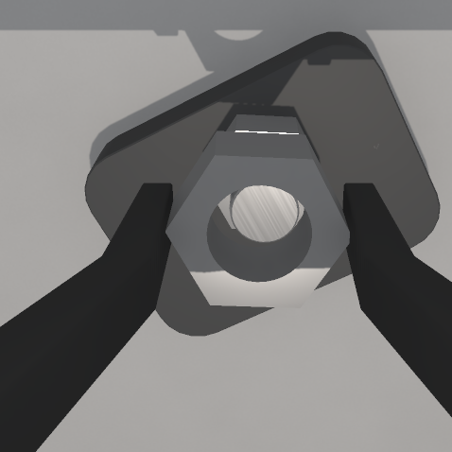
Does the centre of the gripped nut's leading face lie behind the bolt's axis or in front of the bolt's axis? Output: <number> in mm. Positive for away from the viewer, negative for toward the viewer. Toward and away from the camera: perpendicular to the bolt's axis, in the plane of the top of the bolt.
-15.9
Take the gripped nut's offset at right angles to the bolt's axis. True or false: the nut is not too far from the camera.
True
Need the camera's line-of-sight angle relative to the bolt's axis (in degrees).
24
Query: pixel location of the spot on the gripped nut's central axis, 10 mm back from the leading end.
[258, 226]
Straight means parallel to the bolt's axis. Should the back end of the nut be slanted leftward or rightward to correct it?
It should be slanted leftward.
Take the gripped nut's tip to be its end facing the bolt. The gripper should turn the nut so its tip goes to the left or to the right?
So the tip goes to the right.
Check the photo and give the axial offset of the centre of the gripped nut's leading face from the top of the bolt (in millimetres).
31.7
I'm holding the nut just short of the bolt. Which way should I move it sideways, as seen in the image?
Right.
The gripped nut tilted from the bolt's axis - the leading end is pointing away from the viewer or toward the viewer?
away
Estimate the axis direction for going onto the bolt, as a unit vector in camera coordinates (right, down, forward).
[0.00, -0.42, 0.91]
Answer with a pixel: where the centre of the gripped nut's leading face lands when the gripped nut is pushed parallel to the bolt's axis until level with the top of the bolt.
[257, 144]
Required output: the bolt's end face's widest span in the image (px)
65
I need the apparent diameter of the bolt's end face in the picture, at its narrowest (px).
59
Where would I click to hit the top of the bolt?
[264, 212]
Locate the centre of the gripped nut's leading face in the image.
[257, 203]
